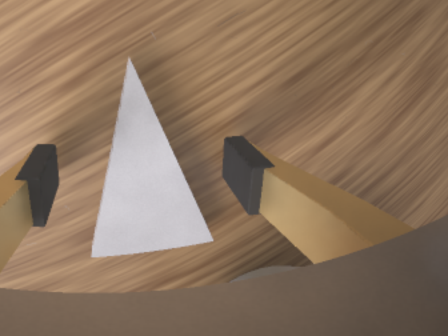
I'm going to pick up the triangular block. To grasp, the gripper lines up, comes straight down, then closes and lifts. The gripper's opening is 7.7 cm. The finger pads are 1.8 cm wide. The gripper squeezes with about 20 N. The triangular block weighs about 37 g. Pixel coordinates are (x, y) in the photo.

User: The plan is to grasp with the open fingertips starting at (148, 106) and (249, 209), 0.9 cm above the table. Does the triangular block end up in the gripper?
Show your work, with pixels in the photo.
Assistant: Way in: a finger hits the triangular block at (151, 106).
Answer: No
